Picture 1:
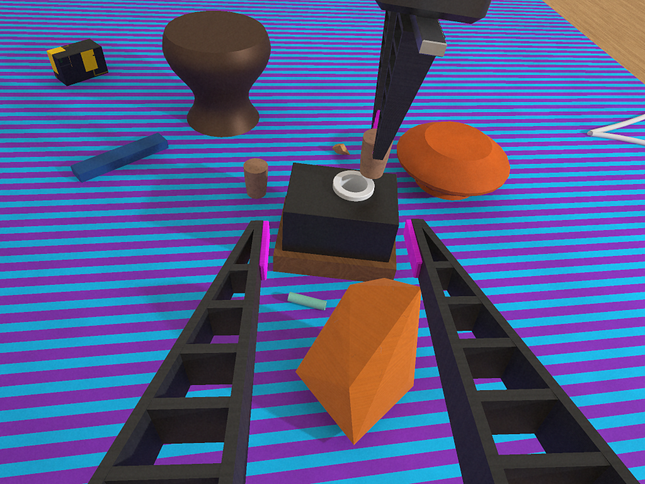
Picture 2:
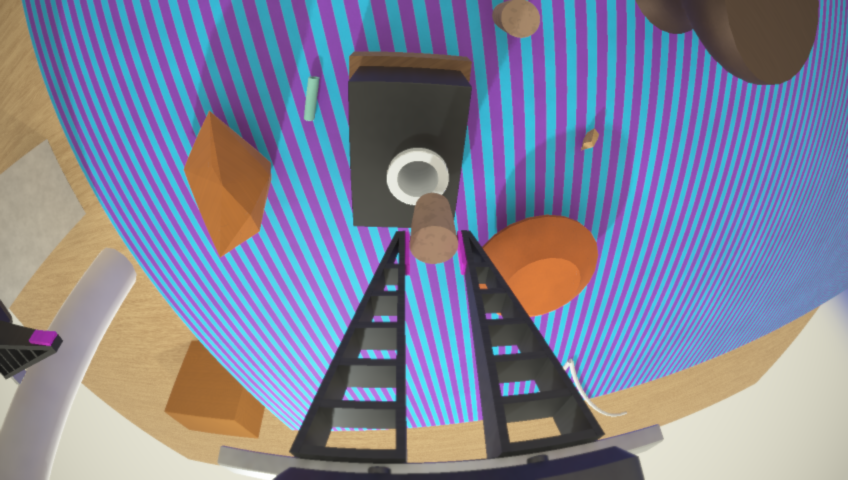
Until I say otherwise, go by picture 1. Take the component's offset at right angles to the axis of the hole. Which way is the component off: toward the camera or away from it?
Away from the camera, 8.4 mm.
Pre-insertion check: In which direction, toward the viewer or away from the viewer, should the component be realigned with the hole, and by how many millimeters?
Toward the viewer, 8.4 mm
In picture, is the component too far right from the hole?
Yes
